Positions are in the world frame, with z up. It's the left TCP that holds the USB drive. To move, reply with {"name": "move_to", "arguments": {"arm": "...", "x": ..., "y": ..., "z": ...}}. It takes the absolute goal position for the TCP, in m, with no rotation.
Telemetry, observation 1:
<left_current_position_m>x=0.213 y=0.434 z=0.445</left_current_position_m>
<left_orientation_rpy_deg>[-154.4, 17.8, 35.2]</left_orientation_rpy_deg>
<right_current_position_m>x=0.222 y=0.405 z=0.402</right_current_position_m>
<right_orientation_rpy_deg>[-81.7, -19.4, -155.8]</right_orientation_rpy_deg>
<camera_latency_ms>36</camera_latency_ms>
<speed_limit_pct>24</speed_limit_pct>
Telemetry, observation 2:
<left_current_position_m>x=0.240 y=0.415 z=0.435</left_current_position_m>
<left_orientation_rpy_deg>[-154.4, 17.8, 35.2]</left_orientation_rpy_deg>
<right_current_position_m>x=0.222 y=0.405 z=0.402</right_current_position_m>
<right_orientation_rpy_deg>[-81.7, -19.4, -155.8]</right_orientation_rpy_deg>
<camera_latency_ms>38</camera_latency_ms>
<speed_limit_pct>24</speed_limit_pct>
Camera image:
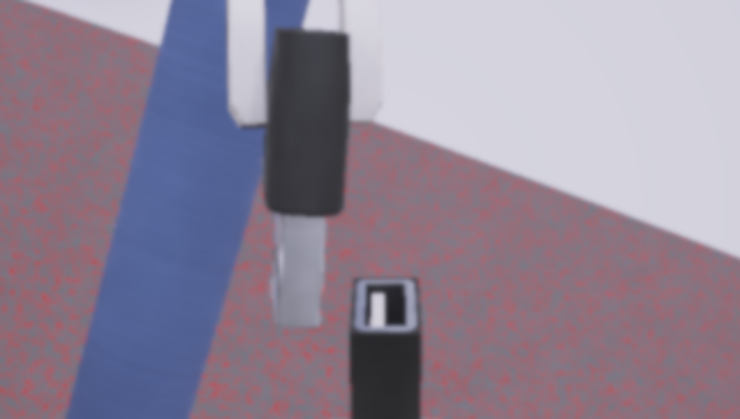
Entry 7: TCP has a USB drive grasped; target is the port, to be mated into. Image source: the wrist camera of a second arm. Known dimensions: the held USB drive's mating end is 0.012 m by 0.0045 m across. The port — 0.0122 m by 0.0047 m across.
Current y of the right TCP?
0.405
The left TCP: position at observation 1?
x=0.213 y=0.434 z=0.445
